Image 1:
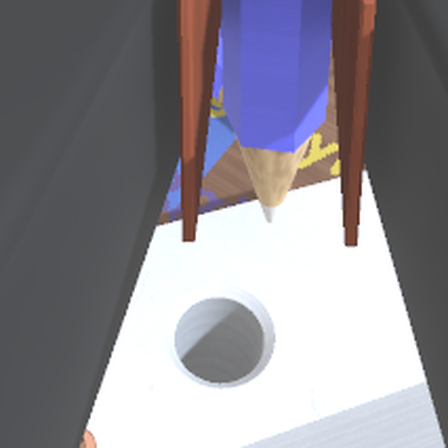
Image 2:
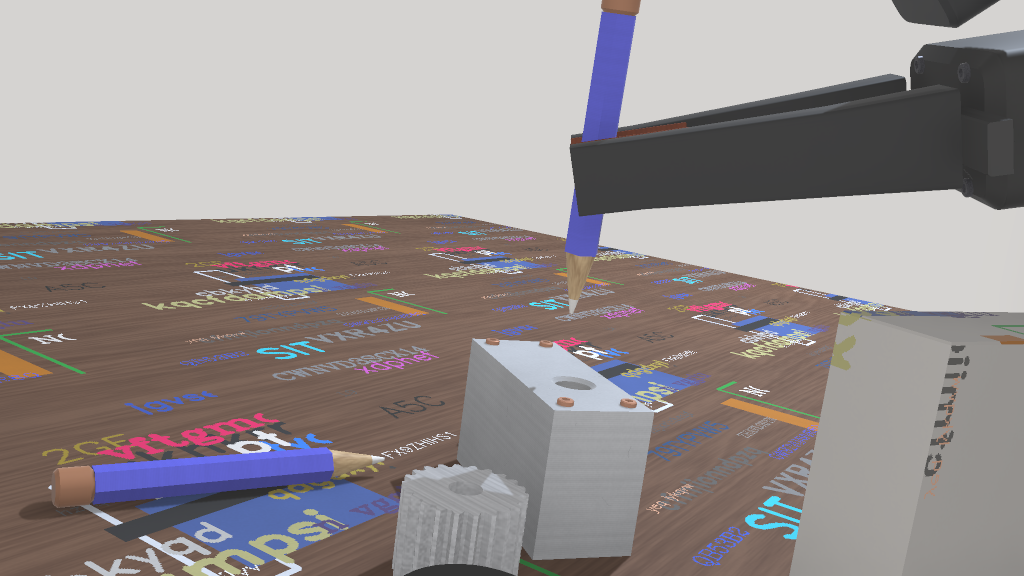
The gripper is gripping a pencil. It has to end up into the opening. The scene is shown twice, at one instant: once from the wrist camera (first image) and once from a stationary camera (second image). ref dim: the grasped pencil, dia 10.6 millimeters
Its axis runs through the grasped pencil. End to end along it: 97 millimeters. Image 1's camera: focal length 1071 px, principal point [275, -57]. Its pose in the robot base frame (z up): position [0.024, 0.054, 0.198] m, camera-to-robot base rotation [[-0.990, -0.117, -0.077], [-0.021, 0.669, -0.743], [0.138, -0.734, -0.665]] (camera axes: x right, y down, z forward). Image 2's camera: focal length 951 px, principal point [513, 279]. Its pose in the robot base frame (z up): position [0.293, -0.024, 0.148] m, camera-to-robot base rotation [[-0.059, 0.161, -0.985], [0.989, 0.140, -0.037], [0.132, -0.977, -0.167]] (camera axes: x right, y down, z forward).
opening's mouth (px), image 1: [220, 334]
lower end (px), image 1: [270, 219]
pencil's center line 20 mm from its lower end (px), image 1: [274, 108]
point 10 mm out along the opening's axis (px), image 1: [229, 292]
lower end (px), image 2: [571, 313]
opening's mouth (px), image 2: [573, 383]
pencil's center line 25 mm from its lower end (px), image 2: [584, 233]
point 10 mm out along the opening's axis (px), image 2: [578, 350]
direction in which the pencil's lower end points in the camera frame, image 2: [-0.13, 0.95, 0.28]
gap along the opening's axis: 20 mm
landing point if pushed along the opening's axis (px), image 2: [561, 378]
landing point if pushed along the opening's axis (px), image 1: [249, 309]
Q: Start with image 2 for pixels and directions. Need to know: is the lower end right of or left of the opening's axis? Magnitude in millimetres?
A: 4 mm left
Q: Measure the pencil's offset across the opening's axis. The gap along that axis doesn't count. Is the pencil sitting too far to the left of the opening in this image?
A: Yes
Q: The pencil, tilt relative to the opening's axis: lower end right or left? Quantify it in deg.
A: 1 degree left
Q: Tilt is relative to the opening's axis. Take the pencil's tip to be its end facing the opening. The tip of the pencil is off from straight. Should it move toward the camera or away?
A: toward
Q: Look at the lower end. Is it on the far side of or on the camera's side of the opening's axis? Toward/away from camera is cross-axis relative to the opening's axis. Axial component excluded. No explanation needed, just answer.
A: far side
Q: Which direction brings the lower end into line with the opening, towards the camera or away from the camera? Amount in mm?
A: 3 mm towards
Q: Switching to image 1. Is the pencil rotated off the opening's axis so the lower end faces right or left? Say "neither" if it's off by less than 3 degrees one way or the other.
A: right
